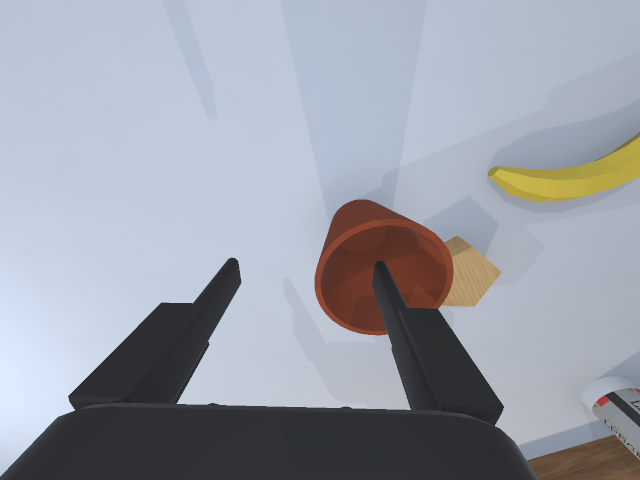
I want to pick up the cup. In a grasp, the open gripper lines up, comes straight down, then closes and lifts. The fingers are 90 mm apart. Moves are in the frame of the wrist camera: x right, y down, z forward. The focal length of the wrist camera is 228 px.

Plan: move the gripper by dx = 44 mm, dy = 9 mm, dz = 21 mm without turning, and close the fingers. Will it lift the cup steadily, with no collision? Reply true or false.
true

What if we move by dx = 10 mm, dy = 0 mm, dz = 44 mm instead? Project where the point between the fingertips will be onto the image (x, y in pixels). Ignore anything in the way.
[320, 265]

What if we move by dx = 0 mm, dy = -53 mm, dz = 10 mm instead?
[307, 197]

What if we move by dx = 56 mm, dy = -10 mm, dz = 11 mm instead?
[384, 256]

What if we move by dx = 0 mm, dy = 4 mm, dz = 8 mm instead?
[307, 276]
